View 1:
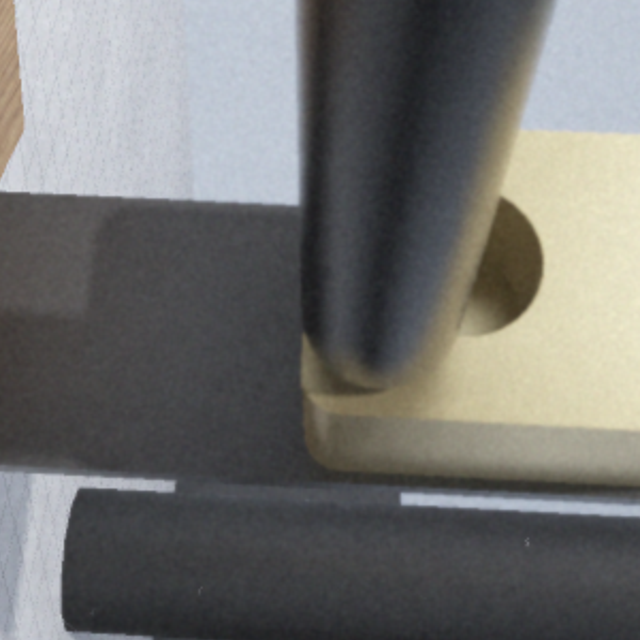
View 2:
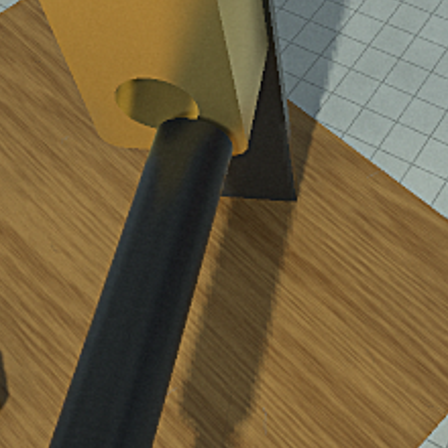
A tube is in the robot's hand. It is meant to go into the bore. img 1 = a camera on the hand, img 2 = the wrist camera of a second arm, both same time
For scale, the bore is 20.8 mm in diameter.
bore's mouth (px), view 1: (463, 259)
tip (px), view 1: (381, 311)
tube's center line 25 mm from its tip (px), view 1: (391, 233)
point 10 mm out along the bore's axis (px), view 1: (470, 231)
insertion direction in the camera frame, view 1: [0.02, 0.39, 0.92]
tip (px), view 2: (194, 141)
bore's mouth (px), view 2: (156, 104)
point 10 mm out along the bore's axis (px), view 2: (147, 137)
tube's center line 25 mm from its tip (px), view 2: (169, 225)
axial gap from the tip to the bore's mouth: 3 mm
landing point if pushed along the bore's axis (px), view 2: (197, 131)
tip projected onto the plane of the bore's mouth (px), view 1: (380, 318)
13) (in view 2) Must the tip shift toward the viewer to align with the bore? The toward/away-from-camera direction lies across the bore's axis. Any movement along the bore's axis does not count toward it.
yes
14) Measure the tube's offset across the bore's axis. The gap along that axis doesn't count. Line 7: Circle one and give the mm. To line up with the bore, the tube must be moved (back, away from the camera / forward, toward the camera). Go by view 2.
Forward, toward the camera, 7 mm
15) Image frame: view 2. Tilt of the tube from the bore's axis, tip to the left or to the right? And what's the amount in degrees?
right, 2 degrees
